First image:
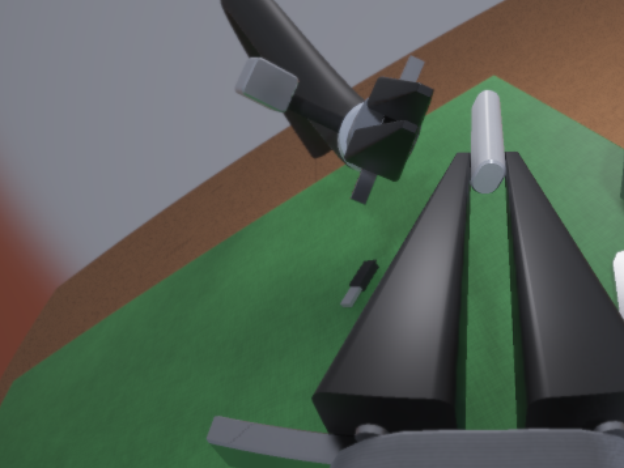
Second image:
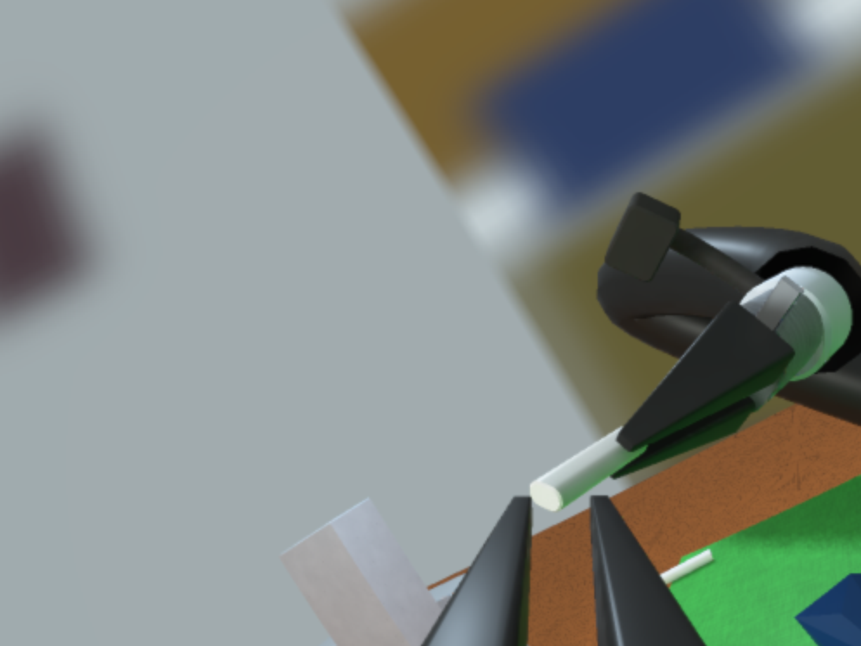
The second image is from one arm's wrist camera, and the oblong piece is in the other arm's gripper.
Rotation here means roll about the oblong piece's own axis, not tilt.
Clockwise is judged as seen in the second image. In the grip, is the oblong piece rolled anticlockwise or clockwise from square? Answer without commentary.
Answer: Anticlockwise
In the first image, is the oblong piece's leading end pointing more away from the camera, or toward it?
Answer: Away
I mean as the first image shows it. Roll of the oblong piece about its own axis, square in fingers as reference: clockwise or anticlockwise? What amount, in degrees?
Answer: Clockwise, 26°
